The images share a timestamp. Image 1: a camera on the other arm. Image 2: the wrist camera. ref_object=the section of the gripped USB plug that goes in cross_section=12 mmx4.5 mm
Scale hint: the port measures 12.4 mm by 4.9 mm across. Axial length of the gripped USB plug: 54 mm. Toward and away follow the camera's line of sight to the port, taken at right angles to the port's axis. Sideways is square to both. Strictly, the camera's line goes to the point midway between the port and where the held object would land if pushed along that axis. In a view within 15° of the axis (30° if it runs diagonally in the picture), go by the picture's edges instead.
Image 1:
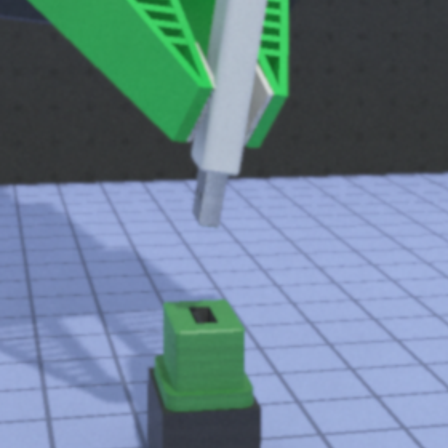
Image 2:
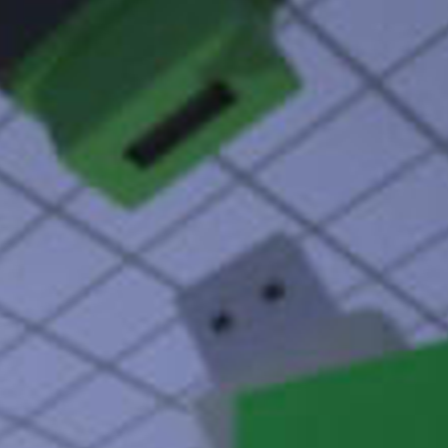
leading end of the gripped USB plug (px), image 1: (205, 220)
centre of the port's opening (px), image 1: (202, 314)
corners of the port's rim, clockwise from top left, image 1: (187, 306), (209, 305), (218, 322), (195, 323)
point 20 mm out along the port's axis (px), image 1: (203, 224)
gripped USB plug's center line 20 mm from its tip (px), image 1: (219, 129)
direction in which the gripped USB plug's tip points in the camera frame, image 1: [-0.16, 0.98, 0.10]
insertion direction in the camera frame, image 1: [-0.01, 0.99, 0.11]
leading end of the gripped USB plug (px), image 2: (233, 269)
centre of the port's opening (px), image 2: (179, 126)
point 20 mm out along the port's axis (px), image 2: (243, 250)
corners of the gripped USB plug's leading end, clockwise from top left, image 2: (169, 297), (280, 227), (300, 241), (190, 308)
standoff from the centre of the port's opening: 21 mm
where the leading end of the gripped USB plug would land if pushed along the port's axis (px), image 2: (165, 136)
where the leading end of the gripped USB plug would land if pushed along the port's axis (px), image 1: (204, 317)

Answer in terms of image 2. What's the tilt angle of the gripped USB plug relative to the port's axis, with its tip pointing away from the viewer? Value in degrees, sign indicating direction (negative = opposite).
-8

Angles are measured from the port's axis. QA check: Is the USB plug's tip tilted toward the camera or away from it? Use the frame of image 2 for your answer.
The tip is tilted 8° toward the camera.

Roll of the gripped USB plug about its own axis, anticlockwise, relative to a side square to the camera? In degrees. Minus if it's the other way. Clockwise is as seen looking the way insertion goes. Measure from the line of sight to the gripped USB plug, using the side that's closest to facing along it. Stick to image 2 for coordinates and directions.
13

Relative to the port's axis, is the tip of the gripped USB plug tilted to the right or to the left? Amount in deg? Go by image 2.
1 degree left

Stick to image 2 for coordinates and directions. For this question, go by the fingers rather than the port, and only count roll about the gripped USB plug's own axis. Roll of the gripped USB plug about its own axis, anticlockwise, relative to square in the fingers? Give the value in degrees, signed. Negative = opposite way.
-20
